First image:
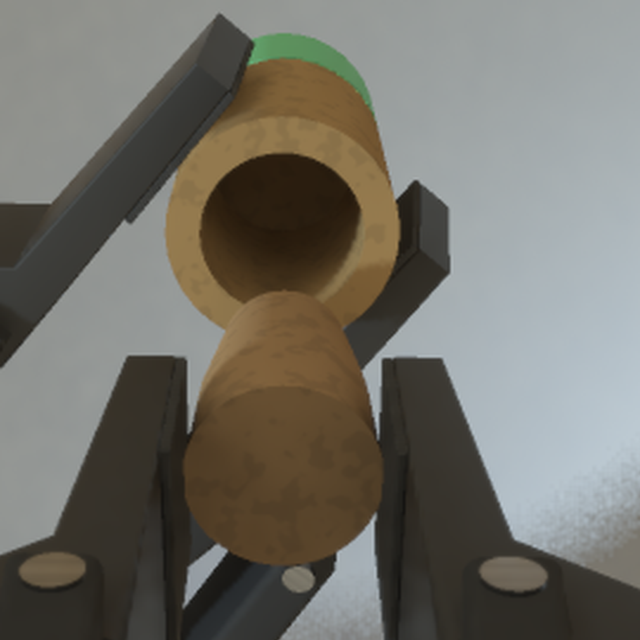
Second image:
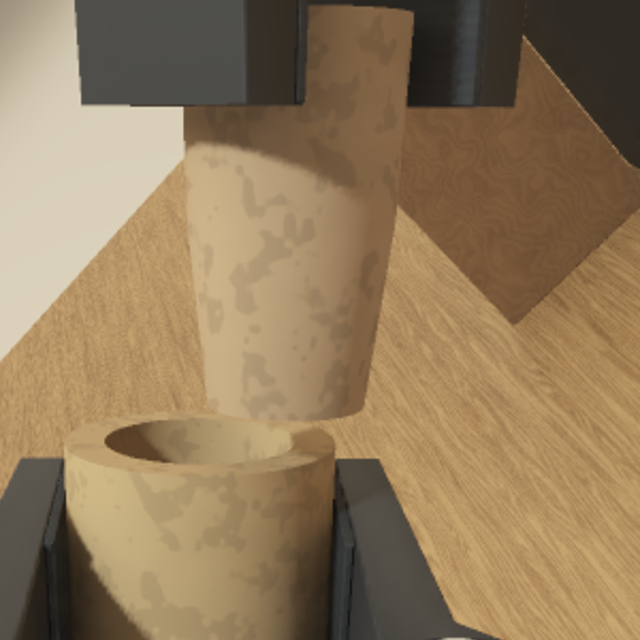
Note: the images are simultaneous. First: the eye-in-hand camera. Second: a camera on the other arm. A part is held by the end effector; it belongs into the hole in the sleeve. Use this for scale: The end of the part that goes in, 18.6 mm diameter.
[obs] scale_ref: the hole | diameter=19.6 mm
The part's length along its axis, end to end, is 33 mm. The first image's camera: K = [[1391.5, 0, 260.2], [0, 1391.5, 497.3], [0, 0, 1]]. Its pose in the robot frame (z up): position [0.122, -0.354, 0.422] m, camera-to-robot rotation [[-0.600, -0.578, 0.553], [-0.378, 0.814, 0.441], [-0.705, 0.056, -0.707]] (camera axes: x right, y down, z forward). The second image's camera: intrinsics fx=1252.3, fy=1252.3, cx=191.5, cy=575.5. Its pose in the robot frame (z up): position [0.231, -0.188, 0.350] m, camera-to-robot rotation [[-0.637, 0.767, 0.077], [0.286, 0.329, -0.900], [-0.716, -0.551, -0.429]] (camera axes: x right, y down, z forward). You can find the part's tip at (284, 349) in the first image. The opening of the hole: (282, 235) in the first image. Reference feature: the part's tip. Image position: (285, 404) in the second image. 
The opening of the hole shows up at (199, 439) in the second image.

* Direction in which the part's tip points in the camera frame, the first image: [0.02, -0.47, 0.88]
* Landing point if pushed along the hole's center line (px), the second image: (283, 463)
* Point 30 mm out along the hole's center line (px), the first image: (280, 327)
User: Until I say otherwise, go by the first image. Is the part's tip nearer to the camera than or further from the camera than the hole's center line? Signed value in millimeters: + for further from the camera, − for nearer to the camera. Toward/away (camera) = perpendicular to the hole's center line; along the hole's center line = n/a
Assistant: 12.2
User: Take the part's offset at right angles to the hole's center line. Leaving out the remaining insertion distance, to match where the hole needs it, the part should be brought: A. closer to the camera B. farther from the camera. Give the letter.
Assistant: A
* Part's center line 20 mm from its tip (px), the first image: (283, 420)
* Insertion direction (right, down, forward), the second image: [0.00, 0.94, 0.34]
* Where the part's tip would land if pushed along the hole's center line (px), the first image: (284, 331)
